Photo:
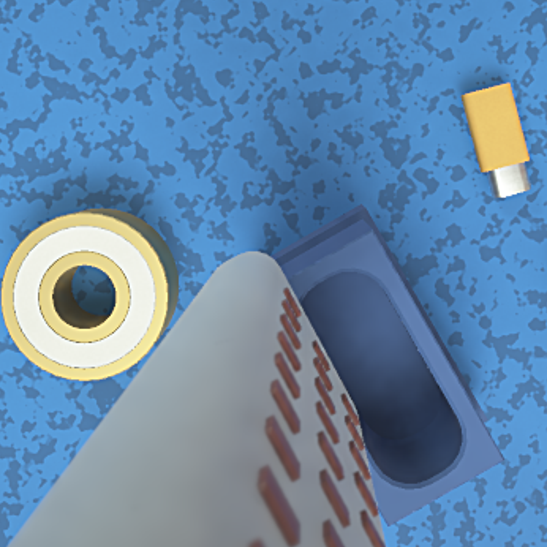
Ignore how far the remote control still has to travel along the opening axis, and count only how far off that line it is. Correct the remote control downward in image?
Yes
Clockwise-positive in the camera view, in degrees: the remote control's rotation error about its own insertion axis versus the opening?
2°
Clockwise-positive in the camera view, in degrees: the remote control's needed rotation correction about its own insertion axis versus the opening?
-2°
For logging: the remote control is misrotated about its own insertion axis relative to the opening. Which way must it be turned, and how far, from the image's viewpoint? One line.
counterclockwise 2 degrees
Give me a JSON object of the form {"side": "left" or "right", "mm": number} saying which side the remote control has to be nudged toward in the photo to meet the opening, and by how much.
{"side": "right", "mm": 20}
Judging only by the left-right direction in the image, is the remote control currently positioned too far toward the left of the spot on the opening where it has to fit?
Yes
